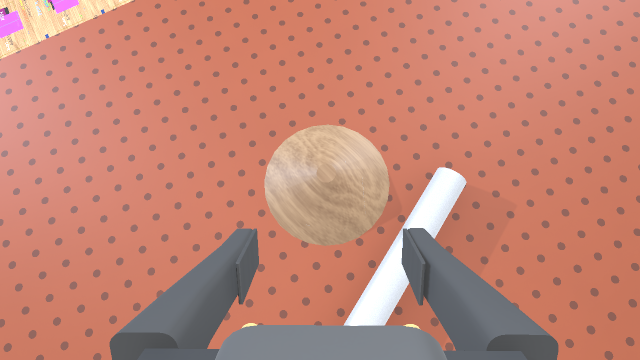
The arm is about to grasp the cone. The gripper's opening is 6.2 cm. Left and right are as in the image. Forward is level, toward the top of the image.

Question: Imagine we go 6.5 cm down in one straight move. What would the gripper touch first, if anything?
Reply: The steel rod
